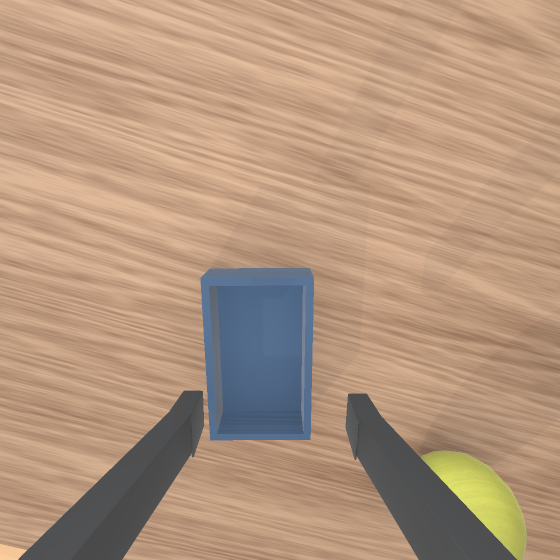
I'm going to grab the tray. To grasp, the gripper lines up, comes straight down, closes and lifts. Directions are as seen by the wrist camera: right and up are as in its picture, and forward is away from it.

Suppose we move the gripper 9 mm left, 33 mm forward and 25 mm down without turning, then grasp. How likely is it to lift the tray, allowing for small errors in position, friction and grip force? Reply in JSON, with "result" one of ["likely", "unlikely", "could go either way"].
{"result": "likely"}

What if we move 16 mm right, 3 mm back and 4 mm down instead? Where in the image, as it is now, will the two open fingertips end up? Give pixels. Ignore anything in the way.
(233, 418) and (379, 420)

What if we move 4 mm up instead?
(203, 400) and (346, 403)

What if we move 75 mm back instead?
(141, 512) and (400, 516)
